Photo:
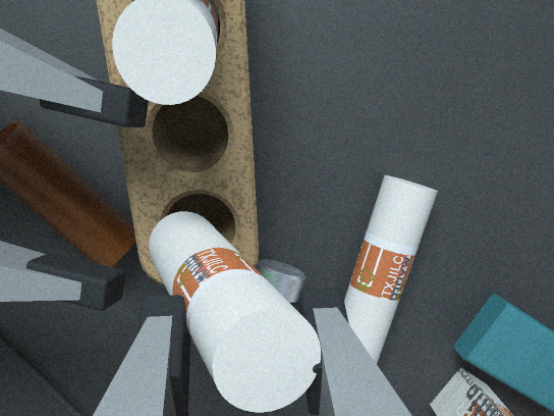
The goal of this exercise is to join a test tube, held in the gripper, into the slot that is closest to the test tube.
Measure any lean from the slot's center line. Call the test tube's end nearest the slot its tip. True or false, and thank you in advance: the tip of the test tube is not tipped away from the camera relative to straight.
False
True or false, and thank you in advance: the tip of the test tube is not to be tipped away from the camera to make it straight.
True
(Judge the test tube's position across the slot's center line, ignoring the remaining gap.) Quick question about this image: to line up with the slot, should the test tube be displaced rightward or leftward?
It should be displaced rightward.
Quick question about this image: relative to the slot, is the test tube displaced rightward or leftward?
It's displaced leftward.
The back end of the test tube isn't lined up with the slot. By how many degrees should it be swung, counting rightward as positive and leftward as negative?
-12°
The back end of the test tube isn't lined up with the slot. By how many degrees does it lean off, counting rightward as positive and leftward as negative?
+12°
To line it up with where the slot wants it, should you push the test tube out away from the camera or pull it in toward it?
Pull in
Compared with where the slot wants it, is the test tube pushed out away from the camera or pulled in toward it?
Pushed out
